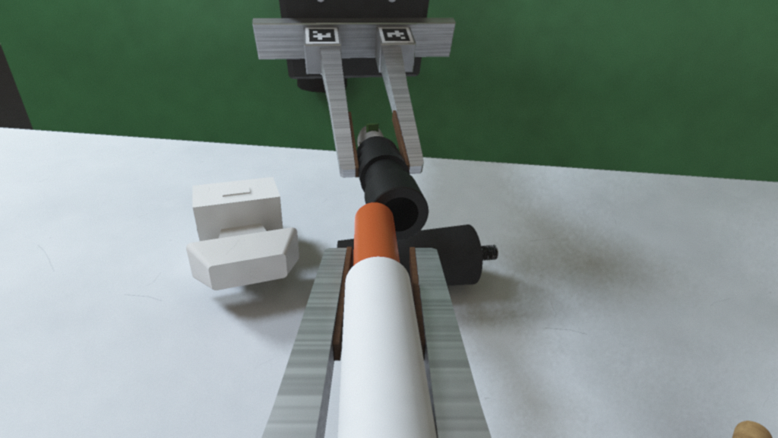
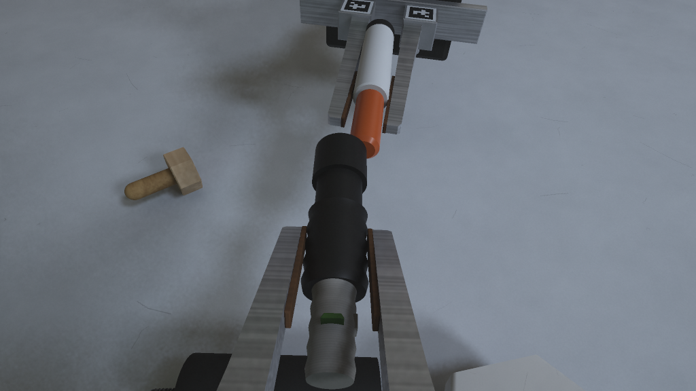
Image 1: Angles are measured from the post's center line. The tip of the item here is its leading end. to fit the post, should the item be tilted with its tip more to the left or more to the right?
left
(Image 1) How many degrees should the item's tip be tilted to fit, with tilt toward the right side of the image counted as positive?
-6°
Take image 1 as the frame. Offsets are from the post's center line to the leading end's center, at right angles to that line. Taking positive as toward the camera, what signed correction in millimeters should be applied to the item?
+1.1 mm
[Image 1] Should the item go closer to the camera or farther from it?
Closer
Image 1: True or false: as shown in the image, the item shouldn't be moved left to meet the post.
False
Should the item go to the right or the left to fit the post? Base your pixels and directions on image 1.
It should go to the left.
